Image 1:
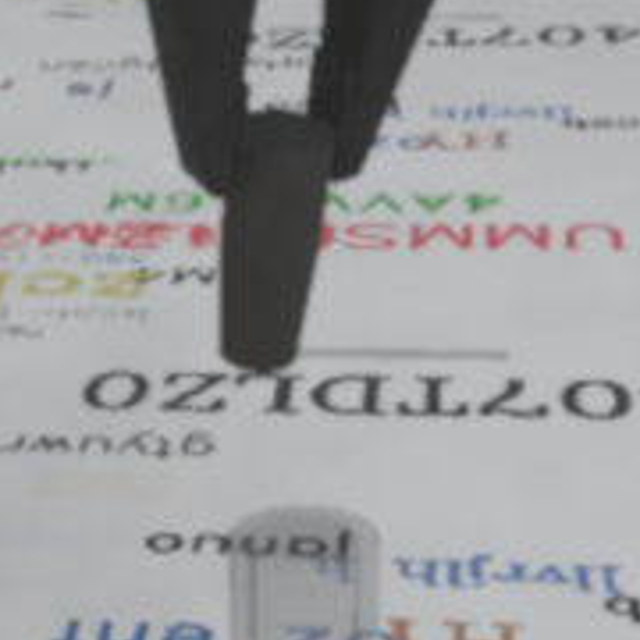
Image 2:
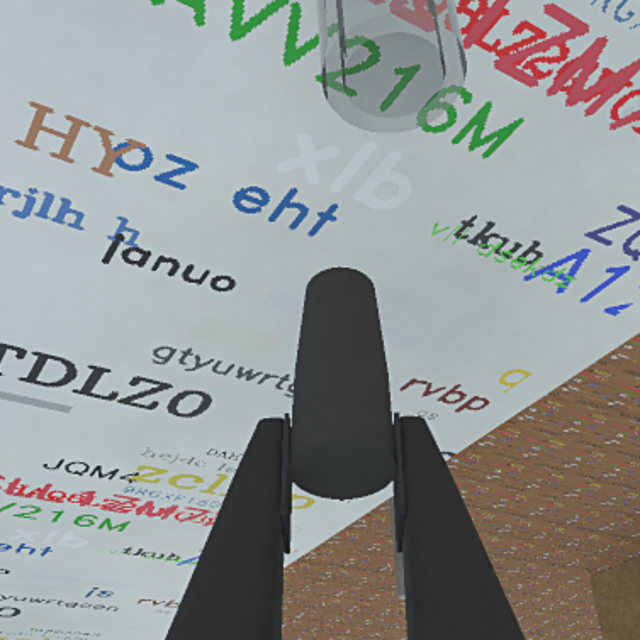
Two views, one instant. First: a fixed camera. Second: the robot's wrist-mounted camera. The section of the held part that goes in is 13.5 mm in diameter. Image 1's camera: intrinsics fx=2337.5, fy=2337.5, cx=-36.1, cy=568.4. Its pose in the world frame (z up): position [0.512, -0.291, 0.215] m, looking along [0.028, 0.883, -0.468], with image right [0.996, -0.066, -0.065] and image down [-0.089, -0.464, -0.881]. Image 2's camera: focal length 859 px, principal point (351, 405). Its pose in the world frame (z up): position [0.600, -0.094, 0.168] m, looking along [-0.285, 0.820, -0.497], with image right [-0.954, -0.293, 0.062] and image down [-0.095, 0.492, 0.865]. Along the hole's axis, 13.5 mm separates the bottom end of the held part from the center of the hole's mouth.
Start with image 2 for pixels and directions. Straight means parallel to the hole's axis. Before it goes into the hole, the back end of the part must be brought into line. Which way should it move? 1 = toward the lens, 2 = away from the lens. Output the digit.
2

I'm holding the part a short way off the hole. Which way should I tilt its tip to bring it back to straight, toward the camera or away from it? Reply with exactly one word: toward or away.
toward

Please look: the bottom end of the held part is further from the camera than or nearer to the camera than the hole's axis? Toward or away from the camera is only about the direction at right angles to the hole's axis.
further

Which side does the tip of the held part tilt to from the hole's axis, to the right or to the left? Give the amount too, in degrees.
2 degrees right

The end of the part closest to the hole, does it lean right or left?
It leans right.
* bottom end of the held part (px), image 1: (257, 353)
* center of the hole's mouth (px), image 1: (304, 537)
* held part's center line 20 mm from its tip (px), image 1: (272, 223)
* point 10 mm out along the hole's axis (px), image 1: (304, 468)
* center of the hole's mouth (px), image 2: (394, 77)
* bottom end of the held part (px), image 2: (340, 292)
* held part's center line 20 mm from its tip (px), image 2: (341, 392)
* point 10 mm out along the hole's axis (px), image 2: (400, 129)
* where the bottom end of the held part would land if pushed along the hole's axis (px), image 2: (335, 227)
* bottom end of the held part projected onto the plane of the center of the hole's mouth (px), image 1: (258, 441)

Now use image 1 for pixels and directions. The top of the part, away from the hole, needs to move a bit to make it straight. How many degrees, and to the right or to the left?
6° to the left

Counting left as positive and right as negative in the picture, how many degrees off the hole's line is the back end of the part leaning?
-6°
